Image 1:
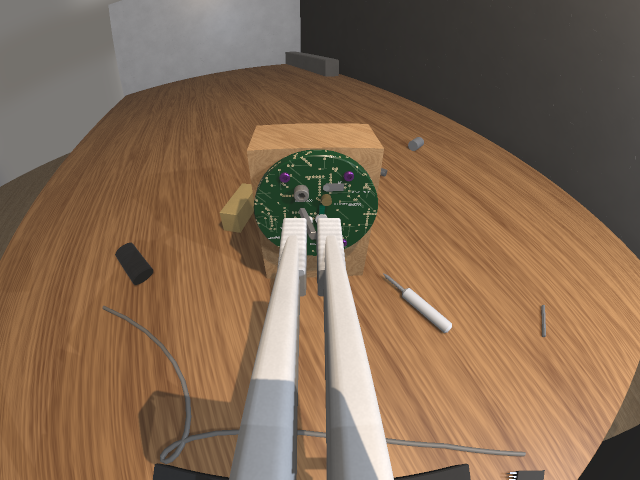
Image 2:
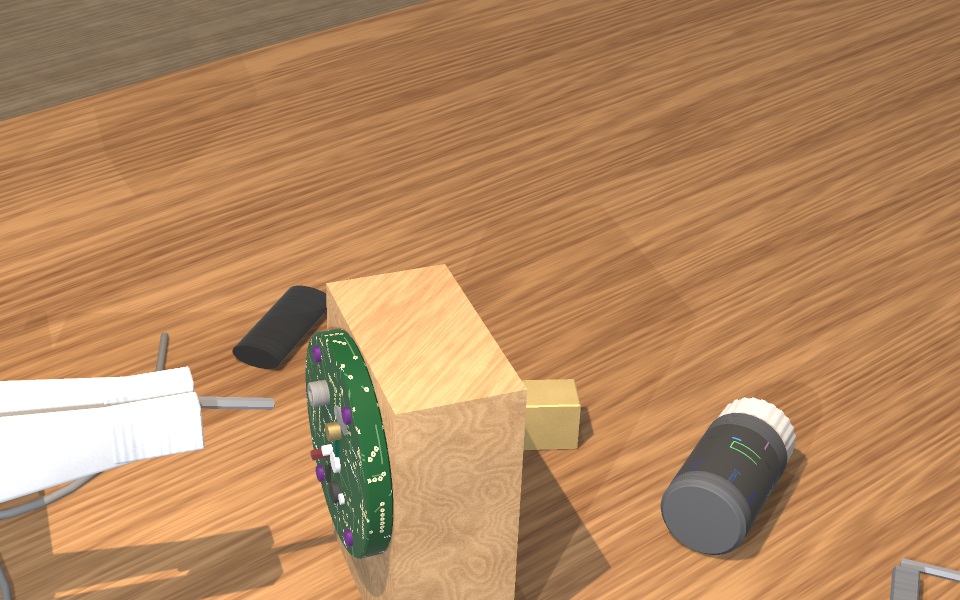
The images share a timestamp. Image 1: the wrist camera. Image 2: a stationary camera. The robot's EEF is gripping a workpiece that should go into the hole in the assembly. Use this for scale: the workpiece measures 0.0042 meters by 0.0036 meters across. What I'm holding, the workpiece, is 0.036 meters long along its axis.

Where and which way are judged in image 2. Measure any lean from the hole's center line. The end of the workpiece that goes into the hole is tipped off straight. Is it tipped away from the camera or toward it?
away
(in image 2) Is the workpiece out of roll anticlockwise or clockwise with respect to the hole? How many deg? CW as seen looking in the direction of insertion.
Unclear from this view: probably between 26 degrees clockwise and 10 degrees anticlockwise. I'd look again from closer, or from another side.
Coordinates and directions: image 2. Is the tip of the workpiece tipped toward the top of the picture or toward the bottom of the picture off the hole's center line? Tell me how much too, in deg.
down, 10 degrees
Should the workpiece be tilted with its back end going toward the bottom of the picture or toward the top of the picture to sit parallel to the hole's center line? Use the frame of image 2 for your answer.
down
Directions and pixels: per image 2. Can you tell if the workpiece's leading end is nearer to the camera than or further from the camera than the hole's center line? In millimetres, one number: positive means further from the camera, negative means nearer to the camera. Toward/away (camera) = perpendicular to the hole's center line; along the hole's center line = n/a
0.1
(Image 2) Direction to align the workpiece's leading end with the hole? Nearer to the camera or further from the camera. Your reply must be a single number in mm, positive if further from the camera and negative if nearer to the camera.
-0.1
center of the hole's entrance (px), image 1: [301, 196]
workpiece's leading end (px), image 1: [302, 210]
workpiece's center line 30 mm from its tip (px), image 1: [311, 230]
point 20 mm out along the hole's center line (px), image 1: [301, 217]
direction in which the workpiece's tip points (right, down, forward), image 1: [-0.16, -0.39, 0.91]
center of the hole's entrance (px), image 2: [310, 395]
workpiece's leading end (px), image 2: [272, 403]
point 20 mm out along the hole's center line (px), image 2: [254, 405]
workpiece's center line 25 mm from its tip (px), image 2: [206, 402]
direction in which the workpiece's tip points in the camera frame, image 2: [0.83, 0.05, 0.56]
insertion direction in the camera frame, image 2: [0.94, -0.16, 0.31]
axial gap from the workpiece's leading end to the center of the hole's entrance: 13.6 mm
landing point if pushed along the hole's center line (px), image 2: [310, 396]
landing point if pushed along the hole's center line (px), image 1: [301, 197]
